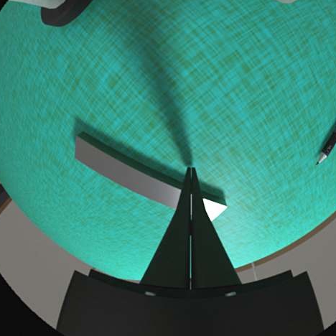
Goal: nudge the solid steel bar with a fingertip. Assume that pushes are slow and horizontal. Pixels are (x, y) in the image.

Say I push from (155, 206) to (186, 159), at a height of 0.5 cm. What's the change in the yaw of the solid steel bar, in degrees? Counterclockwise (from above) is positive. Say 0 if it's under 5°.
39

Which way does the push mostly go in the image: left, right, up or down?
up
